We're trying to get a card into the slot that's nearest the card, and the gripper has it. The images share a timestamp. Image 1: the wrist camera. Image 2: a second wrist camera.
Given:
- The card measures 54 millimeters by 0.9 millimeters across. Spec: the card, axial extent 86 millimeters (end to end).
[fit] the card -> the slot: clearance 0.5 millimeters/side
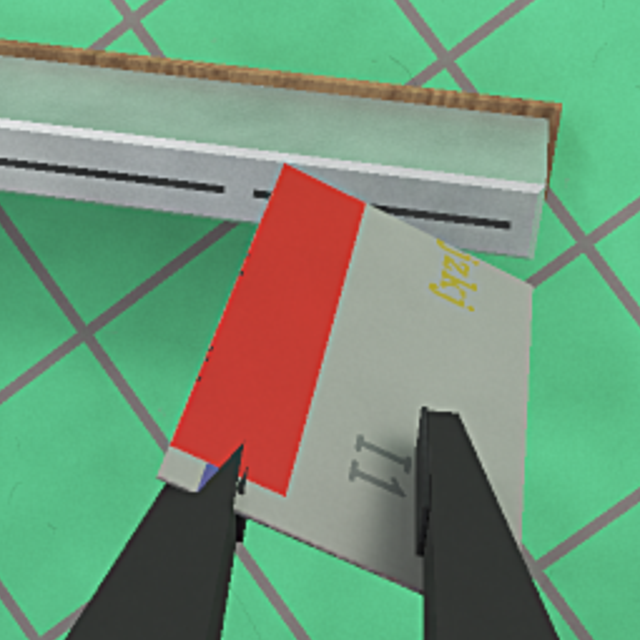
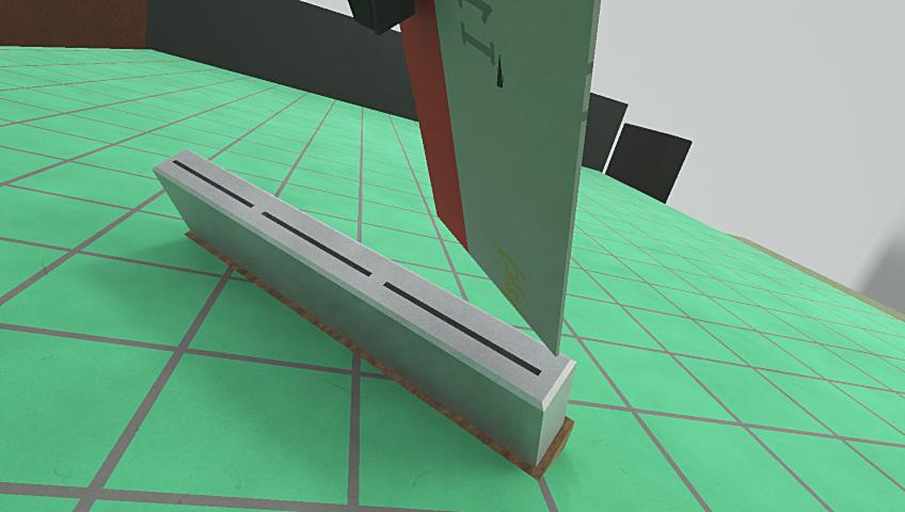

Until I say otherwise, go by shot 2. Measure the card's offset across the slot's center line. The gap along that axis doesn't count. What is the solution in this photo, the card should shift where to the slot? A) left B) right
A
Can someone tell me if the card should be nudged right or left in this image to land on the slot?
It should be nudged left.
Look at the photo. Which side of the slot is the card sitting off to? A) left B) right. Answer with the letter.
B
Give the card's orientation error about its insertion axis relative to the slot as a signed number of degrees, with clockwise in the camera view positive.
23°
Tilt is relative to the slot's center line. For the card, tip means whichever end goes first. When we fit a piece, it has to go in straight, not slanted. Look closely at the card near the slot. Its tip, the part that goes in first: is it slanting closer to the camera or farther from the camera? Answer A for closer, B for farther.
B
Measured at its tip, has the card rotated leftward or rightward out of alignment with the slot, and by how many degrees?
Rightward, 3°
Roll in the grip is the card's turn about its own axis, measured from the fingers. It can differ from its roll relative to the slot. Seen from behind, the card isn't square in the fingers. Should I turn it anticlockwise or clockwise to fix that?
anticlockwise
